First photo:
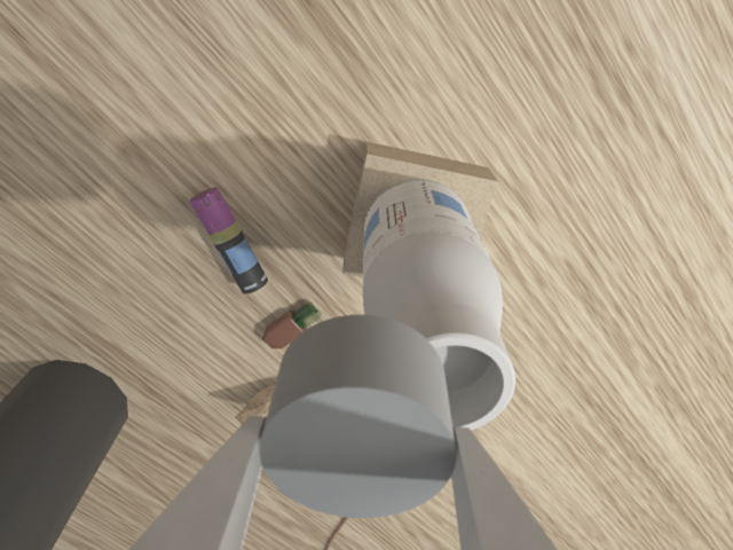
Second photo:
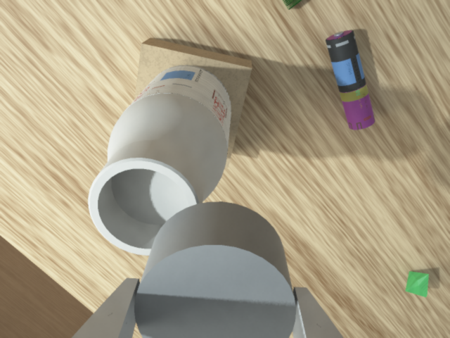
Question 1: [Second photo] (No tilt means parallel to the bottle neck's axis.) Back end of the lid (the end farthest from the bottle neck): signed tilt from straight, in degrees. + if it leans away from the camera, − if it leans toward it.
-3.6°

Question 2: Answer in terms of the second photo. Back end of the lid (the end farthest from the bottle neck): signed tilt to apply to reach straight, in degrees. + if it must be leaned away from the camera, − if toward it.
3.6°

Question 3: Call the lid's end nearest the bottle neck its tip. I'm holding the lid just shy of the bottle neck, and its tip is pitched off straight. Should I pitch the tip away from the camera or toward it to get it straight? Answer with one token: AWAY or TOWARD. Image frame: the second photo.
TOWARD

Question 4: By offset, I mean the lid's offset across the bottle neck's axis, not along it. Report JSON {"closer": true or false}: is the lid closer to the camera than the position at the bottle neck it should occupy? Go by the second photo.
{"closer": false}

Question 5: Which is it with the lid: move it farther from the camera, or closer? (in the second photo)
Move it closer to the camera, 5.9 mm.

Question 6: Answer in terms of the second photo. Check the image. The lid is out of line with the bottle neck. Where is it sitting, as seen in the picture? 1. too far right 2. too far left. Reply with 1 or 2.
1

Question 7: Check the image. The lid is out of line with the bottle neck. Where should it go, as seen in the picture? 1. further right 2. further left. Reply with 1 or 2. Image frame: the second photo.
2
